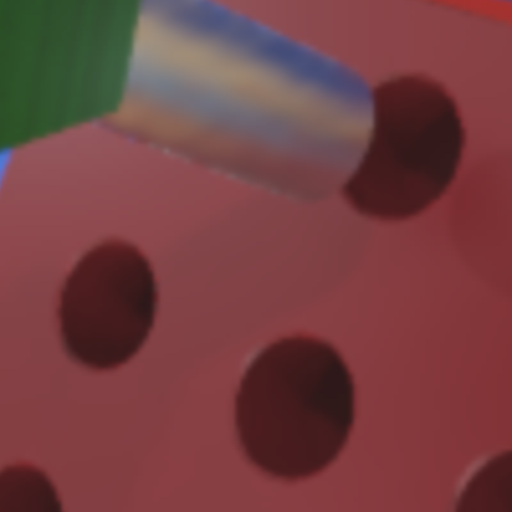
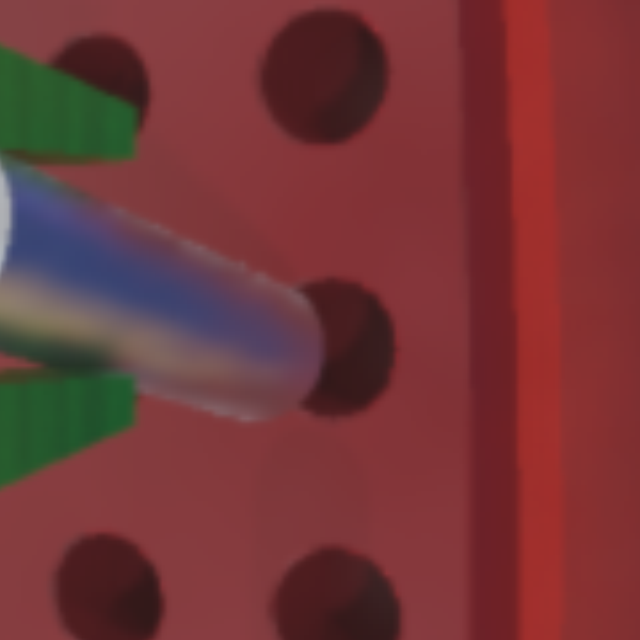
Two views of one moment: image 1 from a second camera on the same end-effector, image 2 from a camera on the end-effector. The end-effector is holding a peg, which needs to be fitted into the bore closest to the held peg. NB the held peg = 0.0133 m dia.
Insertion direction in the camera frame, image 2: [0.47, 0.00, 0.88]
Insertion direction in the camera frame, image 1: [0.63, 0.30, 0.72]
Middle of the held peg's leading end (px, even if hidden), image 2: (265, 353)
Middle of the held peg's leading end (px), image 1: (328, 137)
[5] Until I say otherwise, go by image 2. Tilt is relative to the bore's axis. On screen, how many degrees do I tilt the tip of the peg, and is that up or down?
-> 11.7°, up
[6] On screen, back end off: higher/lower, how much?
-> Higher, 11.7°
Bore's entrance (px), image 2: (328, 348)
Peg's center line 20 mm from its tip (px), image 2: (163, 316)
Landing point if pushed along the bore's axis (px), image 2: (313, 348)
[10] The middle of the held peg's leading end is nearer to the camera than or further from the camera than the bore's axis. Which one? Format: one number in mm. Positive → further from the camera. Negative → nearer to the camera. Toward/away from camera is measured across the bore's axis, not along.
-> 1.7
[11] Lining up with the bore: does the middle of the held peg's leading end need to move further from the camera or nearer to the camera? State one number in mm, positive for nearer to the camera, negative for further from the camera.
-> 1.7
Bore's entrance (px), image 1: (396, 145)
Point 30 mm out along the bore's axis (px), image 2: (183, 365)
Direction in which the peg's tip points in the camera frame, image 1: [0.75, 0.35, 0.56]
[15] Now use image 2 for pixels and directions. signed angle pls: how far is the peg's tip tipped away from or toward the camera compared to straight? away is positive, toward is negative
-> +2.0°
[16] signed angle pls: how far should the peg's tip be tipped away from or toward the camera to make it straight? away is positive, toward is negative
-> -2.0°
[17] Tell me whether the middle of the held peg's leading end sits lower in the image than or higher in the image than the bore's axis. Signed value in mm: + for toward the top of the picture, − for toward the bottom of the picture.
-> 0.2
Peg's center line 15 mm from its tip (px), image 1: (209, 85)
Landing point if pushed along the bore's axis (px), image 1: (389, 162)
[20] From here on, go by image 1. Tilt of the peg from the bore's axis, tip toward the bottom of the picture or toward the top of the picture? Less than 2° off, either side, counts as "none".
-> none
